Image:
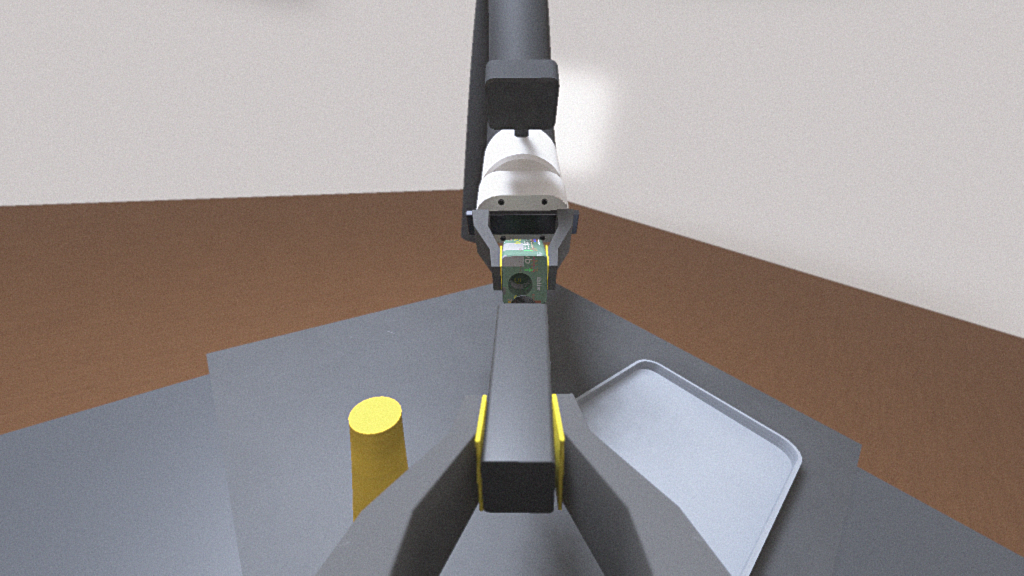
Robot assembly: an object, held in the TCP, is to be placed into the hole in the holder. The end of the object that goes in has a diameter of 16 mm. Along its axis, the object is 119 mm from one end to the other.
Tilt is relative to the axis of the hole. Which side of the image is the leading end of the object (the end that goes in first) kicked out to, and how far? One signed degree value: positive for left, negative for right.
-2°

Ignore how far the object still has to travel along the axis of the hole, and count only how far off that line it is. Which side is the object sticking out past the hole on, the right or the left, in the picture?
right

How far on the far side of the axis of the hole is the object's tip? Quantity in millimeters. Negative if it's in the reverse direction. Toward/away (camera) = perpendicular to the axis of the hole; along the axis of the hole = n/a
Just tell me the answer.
+1.0
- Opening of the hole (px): (520, 284)
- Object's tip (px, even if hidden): (523, 307)
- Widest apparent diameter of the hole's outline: 25 px
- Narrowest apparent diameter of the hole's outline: 23 px
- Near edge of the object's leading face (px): (522, 295)
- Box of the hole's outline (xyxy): [507, 273, 532, 296]
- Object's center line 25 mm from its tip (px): (522, 327)
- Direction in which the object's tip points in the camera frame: [0.02, -0.38, 0.92]
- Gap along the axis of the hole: 35.3 mm
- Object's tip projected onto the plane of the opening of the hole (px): (522, 286)
